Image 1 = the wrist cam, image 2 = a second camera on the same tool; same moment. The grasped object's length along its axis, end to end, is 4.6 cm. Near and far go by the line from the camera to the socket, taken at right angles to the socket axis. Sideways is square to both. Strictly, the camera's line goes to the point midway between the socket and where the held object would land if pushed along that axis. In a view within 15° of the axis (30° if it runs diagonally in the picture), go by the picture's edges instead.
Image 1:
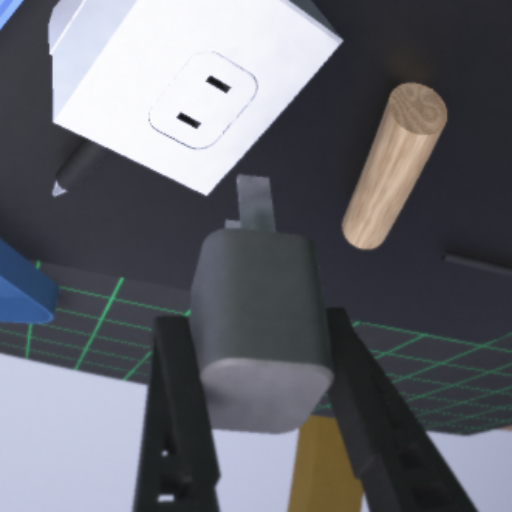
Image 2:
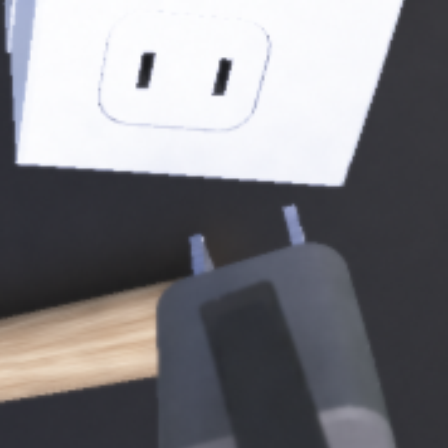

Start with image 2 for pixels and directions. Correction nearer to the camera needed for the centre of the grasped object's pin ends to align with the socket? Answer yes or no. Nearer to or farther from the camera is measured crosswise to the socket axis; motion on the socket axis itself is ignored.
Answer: Yes
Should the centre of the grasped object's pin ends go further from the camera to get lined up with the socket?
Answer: No
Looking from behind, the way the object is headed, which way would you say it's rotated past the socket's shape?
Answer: Counterclockwise.
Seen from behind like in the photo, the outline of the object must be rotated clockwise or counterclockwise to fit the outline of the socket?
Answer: clockwise
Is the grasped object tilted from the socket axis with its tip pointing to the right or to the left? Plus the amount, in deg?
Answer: 4 degrees right
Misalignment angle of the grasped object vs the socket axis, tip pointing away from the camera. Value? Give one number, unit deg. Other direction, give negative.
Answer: 9
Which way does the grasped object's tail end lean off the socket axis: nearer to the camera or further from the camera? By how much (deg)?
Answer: 9 degrees nearer
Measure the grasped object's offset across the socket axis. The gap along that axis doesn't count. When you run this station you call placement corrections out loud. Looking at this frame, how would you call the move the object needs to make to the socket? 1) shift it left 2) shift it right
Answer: 1
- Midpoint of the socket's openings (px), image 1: x=203, y=102
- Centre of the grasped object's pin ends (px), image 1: x=246, y=200
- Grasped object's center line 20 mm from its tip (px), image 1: x=252, y=276
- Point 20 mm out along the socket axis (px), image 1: x=220, y=150
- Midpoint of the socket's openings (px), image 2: x=184, y=73
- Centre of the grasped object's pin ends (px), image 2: x=248, y=238
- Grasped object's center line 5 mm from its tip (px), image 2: x=252, y=260
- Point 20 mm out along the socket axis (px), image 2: x=206, y=148
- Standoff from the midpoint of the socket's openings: 39.8 mm
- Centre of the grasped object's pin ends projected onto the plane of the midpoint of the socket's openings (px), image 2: x=198, y=74
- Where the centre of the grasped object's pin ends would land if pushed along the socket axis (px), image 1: x=208, y=96
